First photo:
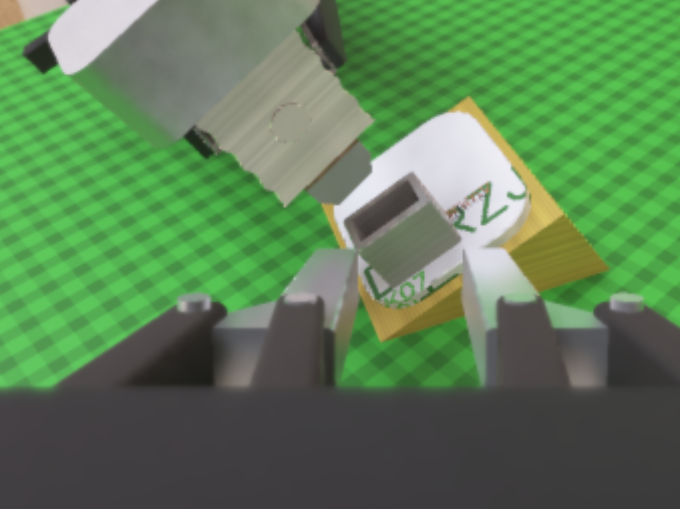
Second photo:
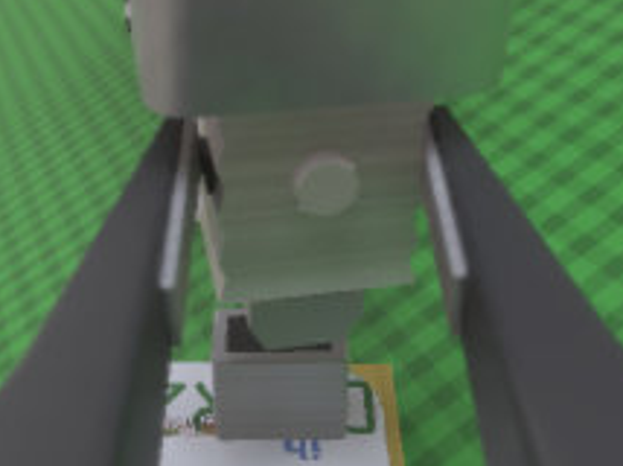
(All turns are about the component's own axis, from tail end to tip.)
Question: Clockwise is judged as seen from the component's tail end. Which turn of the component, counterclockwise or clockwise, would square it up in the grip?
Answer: Clockwise
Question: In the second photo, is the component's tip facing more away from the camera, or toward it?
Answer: Away
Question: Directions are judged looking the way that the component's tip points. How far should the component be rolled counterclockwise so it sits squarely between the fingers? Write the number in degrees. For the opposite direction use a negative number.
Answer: -11
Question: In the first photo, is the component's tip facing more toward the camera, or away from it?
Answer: Away
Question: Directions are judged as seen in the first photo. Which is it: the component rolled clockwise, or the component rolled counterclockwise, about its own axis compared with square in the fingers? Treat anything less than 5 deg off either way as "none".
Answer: Counterclockwise
